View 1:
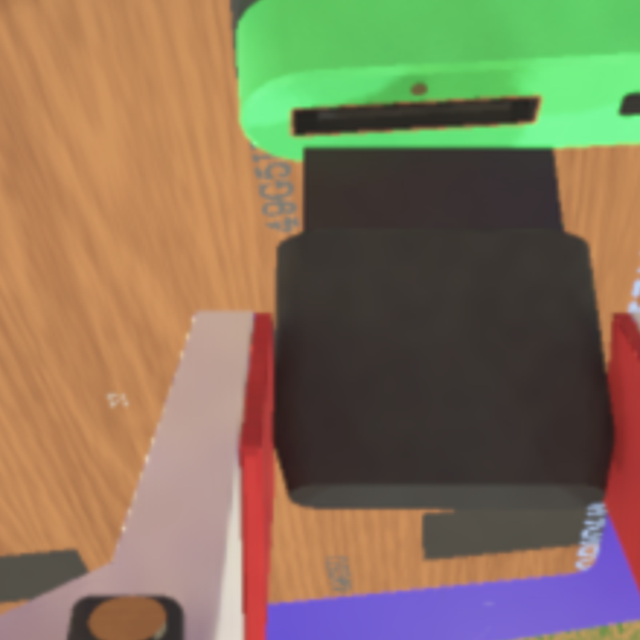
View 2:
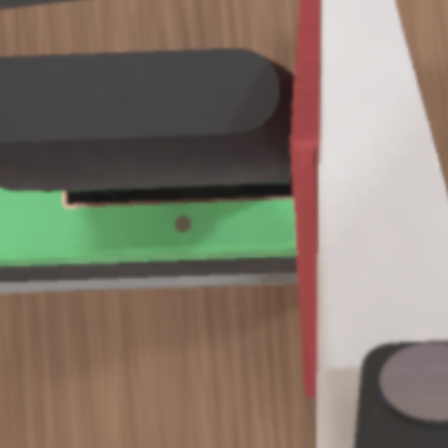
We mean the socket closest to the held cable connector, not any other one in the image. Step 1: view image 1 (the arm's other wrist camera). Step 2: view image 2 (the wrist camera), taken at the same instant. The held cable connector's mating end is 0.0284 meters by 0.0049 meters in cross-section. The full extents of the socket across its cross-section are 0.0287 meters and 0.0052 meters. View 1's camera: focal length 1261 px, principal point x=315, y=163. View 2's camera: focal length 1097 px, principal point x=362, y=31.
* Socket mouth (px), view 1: x=415, y=116
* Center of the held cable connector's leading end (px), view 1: x=427, y=157
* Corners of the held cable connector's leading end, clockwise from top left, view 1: x=303, y=144, x=554, y=144, x=547, y=168, x=303, y=169
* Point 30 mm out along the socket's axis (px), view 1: x=449, y=347
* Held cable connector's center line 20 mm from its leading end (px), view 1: x=435, y=311
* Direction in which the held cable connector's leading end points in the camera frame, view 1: [0.00, -0.82, 0.57]
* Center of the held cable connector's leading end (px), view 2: x=167, y=166
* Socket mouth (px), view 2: x=184, y=178
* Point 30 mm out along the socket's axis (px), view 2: x=113, y=138
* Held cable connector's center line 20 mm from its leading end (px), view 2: x=134, y=137
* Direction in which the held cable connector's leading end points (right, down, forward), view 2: [-0.01, 0.26, 0.97]
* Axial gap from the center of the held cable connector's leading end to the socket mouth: 5.4 mm
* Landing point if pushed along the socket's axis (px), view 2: x=177, y=172
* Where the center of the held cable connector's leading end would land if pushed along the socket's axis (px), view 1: x=421, y=119

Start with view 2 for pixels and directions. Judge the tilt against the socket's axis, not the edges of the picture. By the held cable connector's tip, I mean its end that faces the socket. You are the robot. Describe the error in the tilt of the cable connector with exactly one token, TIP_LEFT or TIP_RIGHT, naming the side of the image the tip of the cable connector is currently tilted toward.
TIP_LEFT

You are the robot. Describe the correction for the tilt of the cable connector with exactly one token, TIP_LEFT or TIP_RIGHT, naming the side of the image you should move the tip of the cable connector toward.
TIP_RIGHT

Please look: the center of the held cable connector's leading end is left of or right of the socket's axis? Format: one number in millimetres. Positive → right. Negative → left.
-0.8

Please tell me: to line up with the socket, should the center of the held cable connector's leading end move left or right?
Right

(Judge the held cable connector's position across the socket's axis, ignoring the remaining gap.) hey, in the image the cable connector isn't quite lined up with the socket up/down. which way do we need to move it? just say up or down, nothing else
down
